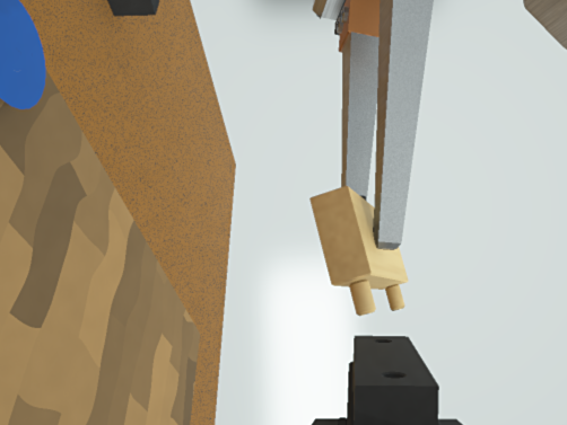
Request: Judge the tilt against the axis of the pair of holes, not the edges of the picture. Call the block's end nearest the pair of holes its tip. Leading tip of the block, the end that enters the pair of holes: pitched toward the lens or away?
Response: Toward the lens
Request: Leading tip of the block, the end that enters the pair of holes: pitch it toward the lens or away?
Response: Away
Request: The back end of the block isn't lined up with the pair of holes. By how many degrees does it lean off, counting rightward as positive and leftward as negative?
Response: -17°
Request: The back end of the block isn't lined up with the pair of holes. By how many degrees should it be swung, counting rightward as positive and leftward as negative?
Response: +17°
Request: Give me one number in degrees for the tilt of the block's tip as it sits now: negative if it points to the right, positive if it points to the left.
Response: -17°
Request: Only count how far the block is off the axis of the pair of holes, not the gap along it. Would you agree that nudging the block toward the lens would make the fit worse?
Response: Yes
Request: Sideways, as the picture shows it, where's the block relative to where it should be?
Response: Too far left
